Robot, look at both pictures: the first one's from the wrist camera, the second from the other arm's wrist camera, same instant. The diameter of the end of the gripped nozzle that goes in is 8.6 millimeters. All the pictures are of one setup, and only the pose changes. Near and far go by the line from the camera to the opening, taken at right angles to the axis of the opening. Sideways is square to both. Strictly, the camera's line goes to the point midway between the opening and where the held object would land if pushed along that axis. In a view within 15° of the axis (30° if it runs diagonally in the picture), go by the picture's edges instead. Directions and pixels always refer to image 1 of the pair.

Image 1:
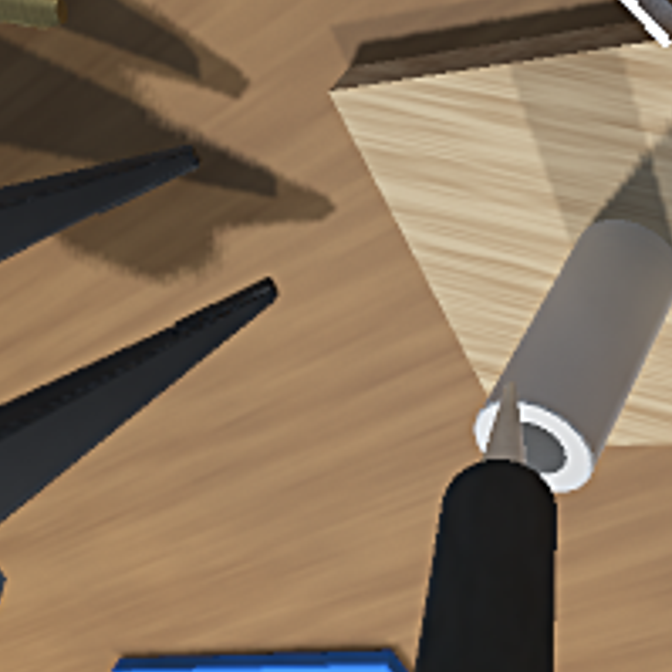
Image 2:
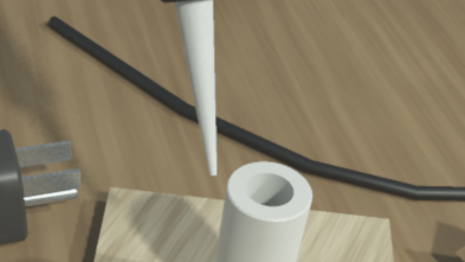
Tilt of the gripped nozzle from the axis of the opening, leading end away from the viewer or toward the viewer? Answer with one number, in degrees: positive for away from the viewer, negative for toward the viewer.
+29

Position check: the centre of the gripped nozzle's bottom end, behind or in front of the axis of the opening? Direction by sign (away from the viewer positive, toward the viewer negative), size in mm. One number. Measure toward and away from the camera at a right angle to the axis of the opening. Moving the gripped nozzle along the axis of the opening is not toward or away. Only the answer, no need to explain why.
-11.5

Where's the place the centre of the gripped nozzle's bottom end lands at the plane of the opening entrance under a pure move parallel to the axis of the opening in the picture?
x=512, y=383

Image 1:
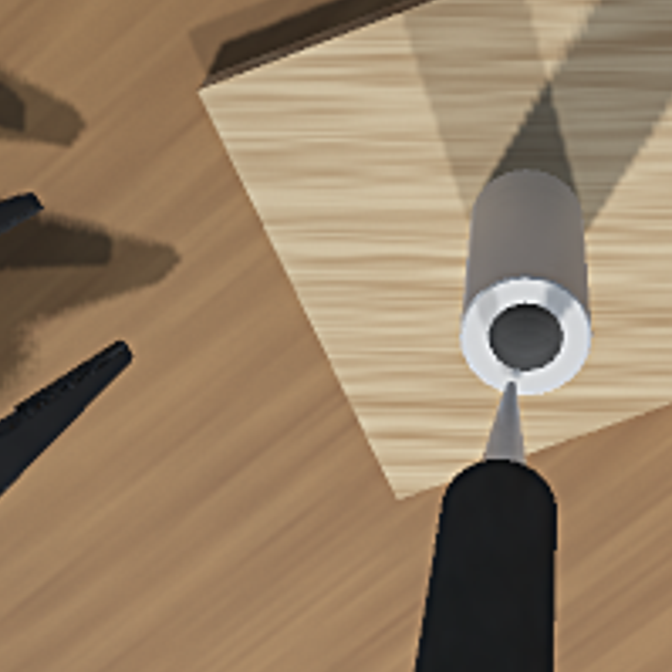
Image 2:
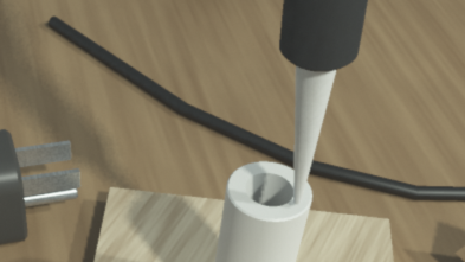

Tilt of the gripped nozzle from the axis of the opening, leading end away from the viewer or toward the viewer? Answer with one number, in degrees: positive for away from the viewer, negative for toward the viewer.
+4

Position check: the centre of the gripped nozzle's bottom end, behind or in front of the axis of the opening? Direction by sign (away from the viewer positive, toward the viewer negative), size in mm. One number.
+7.6

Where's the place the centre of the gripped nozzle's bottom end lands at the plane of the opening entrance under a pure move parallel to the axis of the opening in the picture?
x=511, y=381

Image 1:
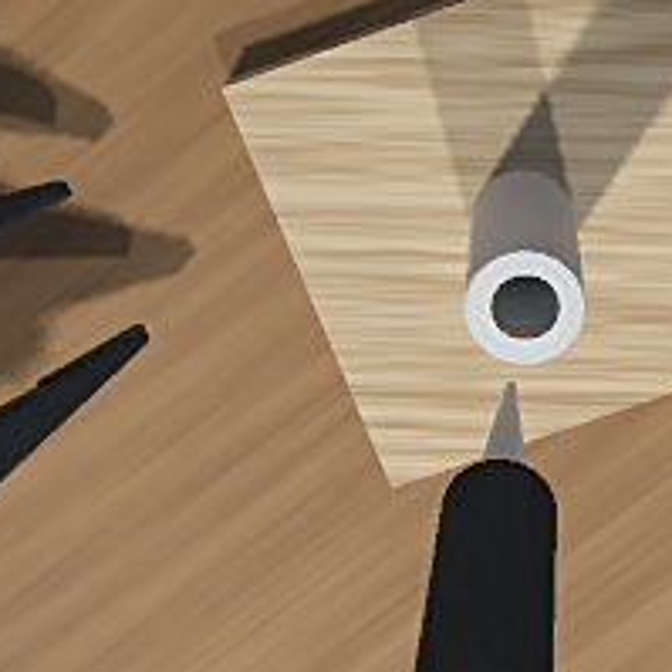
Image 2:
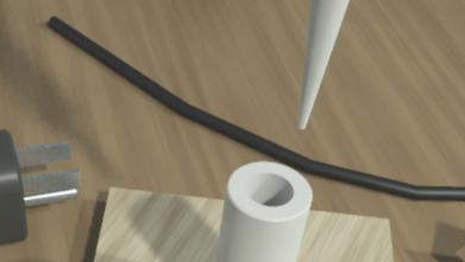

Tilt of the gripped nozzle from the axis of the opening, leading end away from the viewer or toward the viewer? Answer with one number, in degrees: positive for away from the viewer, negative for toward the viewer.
0

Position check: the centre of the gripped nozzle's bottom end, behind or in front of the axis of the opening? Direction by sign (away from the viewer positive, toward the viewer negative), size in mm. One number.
+4.4

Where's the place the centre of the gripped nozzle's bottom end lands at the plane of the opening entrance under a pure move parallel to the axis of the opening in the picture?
x=510, y=332

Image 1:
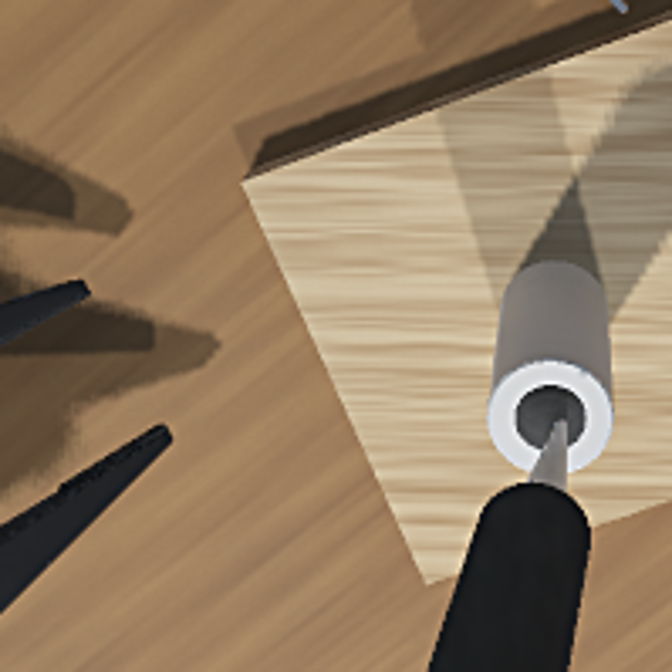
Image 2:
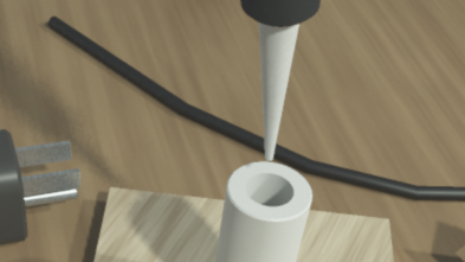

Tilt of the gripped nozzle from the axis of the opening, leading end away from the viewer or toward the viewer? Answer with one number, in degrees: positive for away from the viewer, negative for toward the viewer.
+4

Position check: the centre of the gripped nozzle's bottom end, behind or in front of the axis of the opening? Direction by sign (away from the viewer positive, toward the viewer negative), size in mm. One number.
-2.2

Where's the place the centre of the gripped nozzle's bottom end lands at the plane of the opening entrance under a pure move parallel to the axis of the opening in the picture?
x=562, y=406

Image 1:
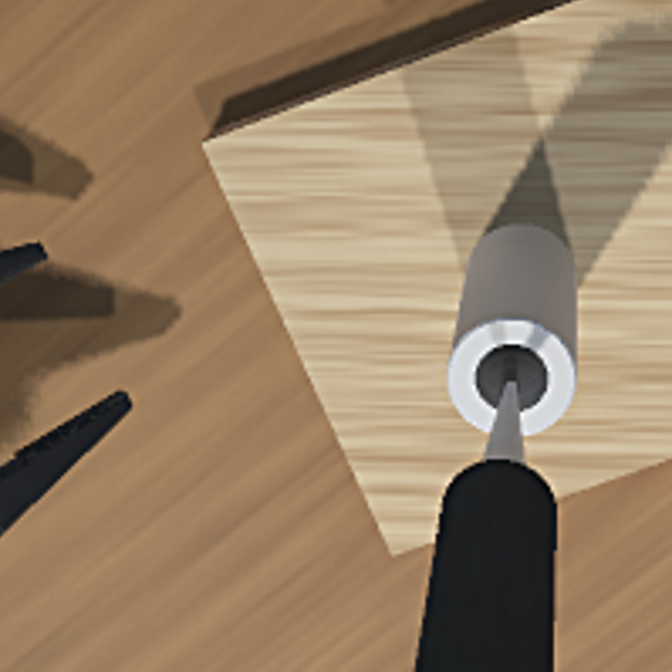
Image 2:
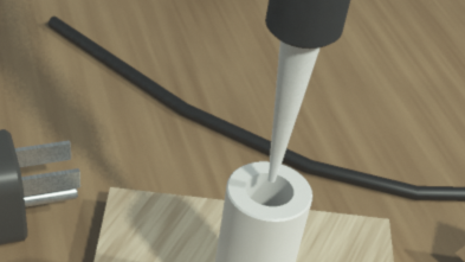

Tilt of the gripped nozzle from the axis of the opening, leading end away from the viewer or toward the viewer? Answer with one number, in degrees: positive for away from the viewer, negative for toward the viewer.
0

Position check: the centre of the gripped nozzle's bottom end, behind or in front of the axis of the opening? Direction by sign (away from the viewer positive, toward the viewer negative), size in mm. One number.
0.0

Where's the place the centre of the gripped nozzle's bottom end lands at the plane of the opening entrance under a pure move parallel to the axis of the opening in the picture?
x=511, y=378
